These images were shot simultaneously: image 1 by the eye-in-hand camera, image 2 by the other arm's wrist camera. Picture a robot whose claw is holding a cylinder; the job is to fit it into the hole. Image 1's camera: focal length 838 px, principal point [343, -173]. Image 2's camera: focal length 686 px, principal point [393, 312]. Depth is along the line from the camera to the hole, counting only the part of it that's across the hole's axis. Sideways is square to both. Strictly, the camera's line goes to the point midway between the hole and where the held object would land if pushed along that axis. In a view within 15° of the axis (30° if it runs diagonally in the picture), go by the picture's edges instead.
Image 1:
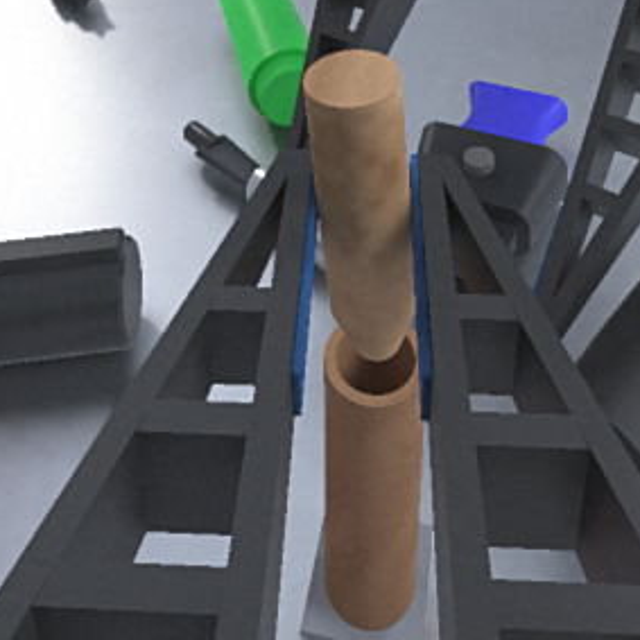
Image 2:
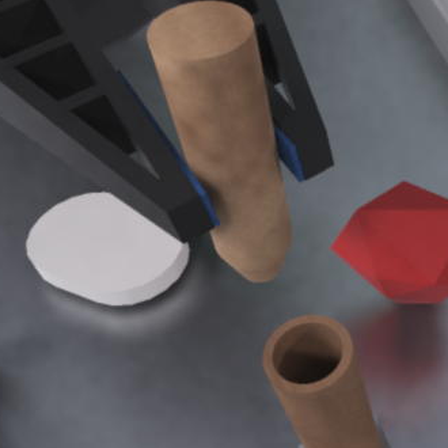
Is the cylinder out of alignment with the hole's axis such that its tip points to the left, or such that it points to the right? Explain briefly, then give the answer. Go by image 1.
Tip at [377, 339]
30 mm back along its center line: [358, 145]
If it were straight, that would be at [382, 148]
The difference has a component of 24.1 px to the left
At about 8.46 px/mm, that's 24.1 / 8.46 = 2.8 mm
Its back end leans asin(2.8 / 30) = 5° that way, so its tip points to the right
=> right

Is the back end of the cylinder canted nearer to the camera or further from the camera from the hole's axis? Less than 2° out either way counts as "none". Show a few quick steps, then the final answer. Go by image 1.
If it were straight, the cylinder would be seen about 40° from end-on
It's seen about 41° from end-on
Its back end leans 41 - 40 = 1° further from the camera, so its tip points nearer to the camera
=> none

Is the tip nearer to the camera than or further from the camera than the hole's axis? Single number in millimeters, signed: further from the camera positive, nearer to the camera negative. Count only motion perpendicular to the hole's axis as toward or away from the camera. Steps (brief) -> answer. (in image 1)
Image 1: tip at [377, 339], hole at [375, 356]
Image 2: tip at [261, 267], hole at [307, 352]
Let g be the gap along the axis, d the offset away from image 1's camera, and s the offset to the right in image 1
s ≈ 0.3 mm
In image 1 it looks 1.9 mm out along the axis: 0.63 g + 0.77 d = 1.9
In image 2 it looks 14.7 mm out along the axis: 0.55 g - 0.82 d - 0.14 s = 14.7
Solving: g = 13.7 mm, d = -8.8 mm
=> -8.8
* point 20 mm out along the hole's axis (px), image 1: [377, 247]
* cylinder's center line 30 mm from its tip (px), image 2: [219, 102]
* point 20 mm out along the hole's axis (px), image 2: [278, 278]
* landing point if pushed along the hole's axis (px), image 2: [282, 317]
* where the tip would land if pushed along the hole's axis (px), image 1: [376, 416]
